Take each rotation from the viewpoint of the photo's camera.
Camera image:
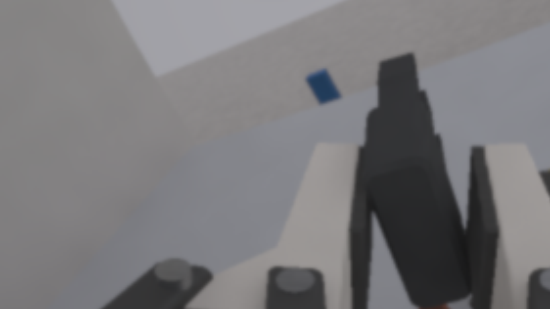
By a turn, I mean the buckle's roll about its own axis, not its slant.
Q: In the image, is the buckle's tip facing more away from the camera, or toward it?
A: Away
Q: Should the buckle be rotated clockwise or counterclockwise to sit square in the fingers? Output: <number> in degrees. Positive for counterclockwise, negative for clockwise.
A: -17
